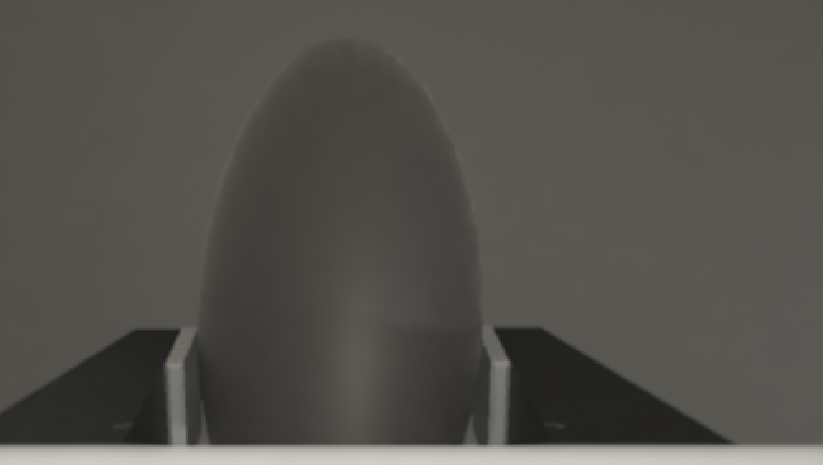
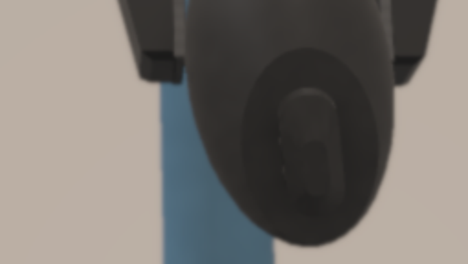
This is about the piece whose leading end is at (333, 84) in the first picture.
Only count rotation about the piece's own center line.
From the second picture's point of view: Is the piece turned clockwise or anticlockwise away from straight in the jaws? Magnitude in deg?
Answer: Anticlockwise, 10°
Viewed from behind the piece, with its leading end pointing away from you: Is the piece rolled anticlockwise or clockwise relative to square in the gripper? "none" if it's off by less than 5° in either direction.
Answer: Clockwise
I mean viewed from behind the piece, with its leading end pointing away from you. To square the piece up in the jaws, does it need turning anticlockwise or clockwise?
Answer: Anticlockwise
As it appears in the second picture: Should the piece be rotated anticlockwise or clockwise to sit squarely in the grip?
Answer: Clockwise
